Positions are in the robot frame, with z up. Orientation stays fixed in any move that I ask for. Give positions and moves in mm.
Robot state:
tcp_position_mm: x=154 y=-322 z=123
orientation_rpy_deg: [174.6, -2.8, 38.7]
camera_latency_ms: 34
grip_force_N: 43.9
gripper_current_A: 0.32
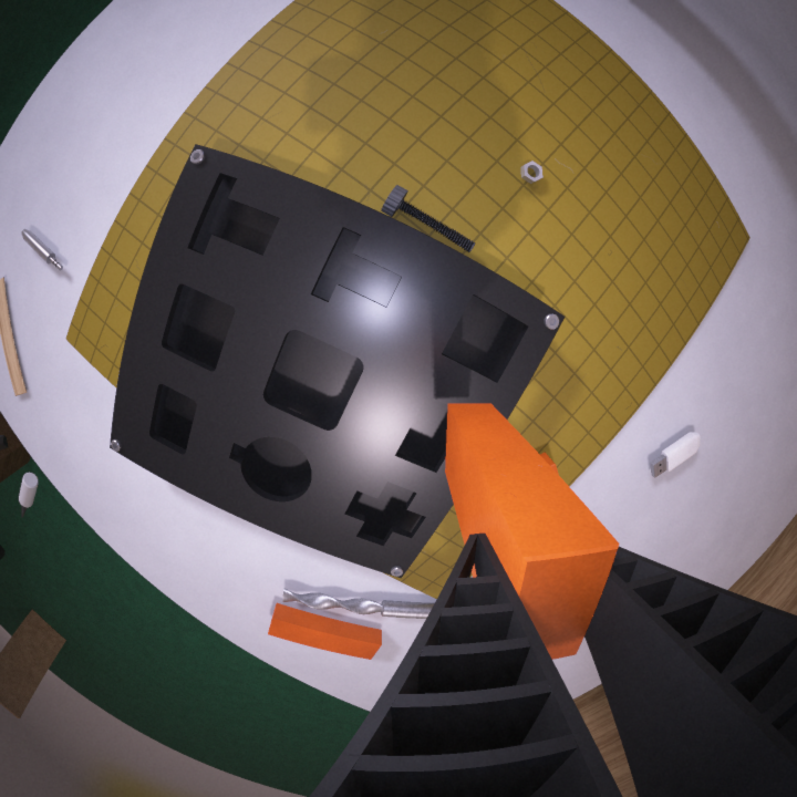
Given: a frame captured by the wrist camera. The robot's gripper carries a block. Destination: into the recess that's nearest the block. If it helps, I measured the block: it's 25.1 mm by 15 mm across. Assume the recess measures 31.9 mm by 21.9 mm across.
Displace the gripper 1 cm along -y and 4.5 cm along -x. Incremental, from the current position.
x=-45 y=-10 z=0

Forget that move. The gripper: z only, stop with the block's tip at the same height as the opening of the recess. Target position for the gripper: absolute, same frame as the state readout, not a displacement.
x=154 y=-322 z=88
